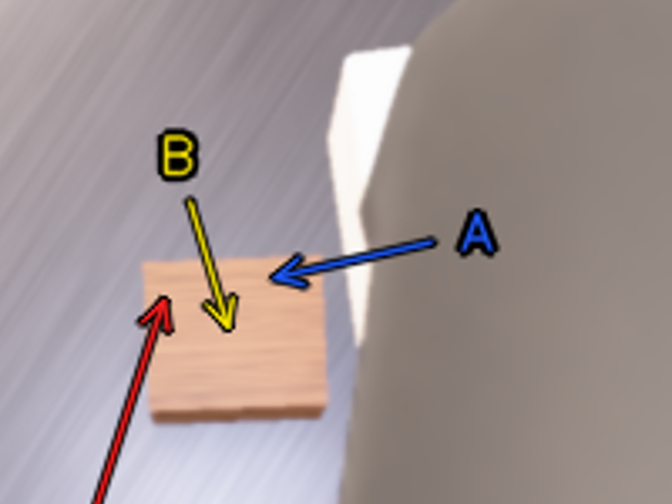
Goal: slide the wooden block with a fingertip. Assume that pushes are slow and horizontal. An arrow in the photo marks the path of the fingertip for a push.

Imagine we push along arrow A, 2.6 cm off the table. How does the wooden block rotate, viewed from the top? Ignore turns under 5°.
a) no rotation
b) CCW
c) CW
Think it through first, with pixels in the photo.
The push goes from (431, 242) to (275, 277).
In the photo, it goes mostly left.
The center of mass is at (234, 343). Projected to the push's height, it's at (235, 337).
The push's line passes above the center of mass.
Pushing left, above the center of mass, turns it counterclockwise.
Answer: b
